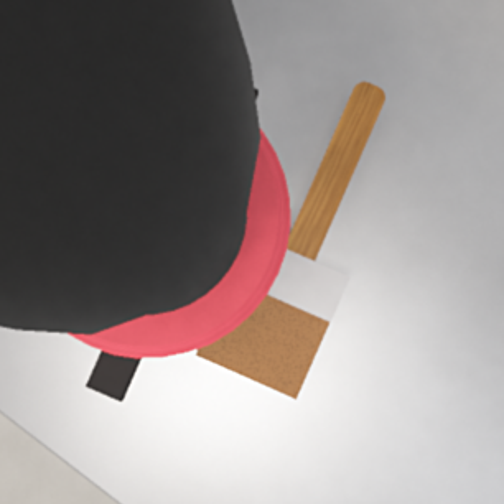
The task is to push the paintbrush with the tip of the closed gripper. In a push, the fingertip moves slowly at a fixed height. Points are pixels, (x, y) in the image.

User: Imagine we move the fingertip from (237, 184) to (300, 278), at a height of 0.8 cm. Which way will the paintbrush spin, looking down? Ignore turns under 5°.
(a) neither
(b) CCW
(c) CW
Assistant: a
